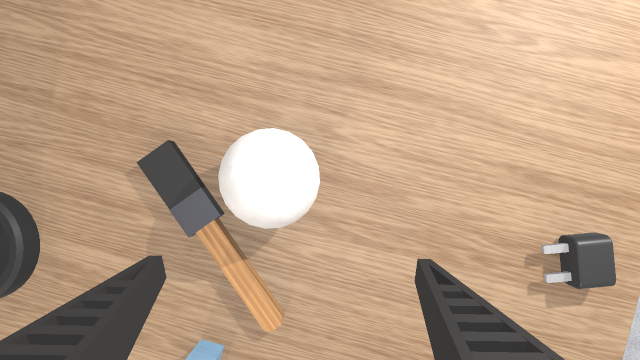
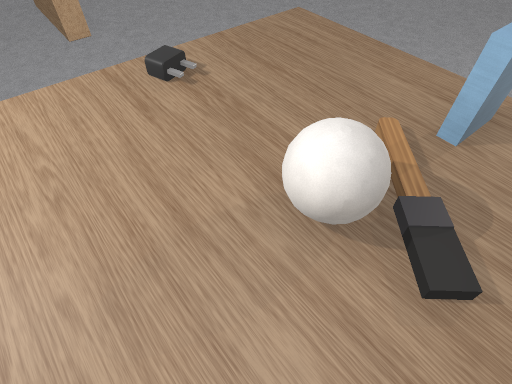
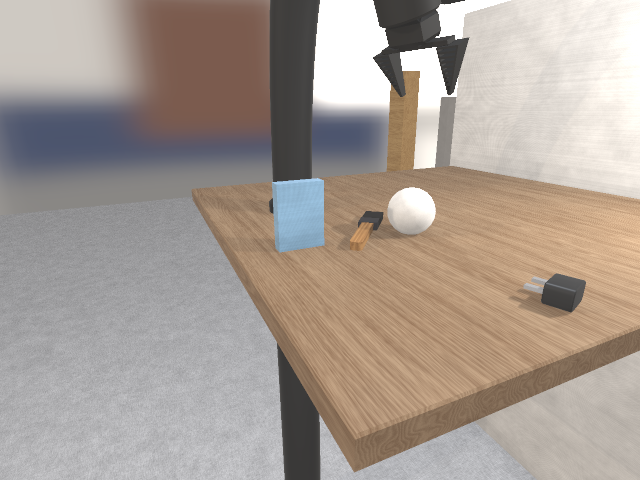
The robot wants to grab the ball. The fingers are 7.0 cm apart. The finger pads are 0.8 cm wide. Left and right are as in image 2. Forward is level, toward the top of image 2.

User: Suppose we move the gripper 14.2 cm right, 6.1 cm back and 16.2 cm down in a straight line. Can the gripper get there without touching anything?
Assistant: Yes
